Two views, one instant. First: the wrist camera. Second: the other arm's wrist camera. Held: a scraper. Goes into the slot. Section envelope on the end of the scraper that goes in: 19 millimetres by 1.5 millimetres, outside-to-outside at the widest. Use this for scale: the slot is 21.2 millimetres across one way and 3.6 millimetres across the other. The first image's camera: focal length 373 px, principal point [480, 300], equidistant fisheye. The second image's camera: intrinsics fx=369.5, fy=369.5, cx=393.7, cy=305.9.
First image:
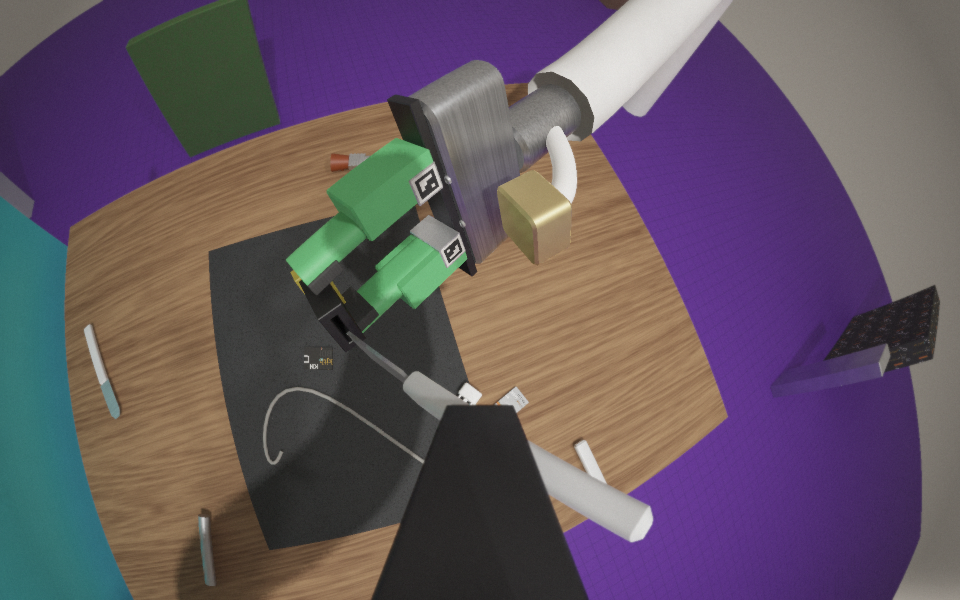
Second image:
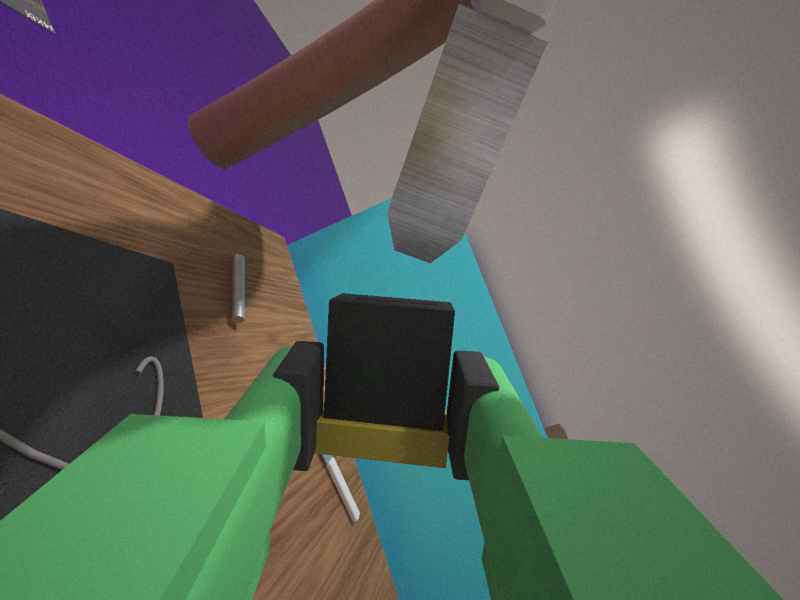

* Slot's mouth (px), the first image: [343, 329]
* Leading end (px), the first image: [352, 339]
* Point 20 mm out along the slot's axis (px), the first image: [361, 358]
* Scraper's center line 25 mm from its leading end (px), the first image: [380, 360]
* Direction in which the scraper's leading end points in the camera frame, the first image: [-0.70, -0.25, 0.67]
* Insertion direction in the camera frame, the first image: [-0.61, -0.58, 0.54]
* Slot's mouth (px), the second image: [393, 300]
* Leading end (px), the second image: [412, 256]
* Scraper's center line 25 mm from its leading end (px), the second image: [452, 154]
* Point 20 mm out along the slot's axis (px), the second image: [399, 221]
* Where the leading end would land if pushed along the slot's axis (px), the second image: [408, 302]
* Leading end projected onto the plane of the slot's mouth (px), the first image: [343, 323]
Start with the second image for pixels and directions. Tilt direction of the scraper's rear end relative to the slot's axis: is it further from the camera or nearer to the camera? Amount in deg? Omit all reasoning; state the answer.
Nearer, 14°
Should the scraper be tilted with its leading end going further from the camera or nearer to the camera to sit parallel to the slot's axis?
Nearer
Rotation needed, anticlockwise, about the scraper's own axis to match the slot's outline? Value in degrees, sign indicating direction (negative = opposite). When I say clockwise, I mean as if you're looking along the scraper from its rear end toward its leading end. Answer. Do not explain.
-5
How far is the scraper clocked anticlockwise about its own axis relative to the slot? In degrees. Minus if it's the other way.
5
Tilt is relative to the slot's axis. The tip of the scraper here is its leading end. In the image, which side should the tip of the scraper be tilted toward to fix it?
Right
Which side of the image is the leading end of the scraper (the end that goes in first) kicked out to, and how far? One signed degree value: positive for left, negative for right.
16°
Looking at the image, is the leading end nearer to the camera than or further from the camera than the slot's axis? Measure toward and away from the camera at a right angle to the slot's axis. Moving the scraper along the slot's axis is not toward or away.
Nearer
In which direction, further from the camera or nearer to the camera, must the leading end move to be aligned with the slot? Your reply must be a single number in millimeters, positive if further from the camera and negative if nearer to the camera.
2.0
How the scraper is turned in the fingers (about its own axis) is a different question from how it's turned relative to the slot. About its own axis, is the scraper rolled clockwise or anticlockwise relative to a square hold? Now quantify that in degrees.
Anticlockwise, 13°
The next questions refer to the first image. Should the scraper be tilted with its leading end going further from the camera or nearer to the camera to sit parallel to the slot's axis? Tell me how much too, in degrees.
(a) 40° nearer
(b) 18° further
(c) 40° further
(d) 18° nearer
d
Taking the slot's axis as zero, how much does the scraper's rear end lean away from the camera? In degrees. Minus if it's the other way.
-18
